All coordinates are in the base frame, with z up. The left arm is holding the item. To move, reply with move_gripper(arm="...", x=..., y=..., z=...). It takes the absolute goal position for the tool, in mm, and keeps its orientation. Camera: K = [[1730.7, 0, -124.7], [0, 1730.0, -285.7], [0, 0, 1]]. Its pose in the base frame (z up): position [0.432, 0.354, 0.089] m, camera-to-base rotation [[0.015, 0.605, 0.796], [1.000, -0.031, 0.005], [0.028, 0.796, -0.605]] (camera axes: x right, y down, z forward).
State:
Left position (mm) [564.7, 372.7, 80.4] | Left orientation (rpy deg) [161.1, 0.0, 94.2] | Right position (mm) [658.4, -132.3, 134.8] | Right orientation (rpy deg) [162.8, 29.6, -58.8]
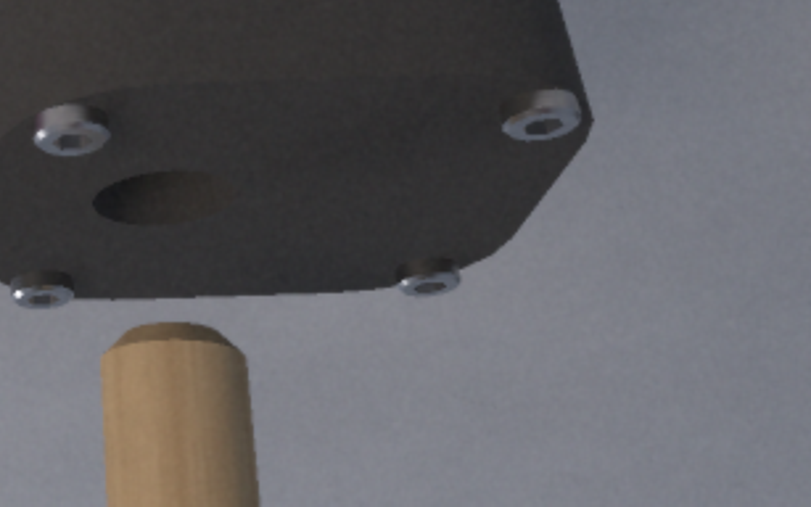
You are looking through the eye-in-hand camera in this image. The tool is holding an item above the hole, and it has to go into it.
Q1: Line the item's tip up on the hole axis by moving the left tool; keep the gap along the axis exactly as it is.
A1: move_gripper(arm="left", x=561.8, y=373.1, z=80.4)
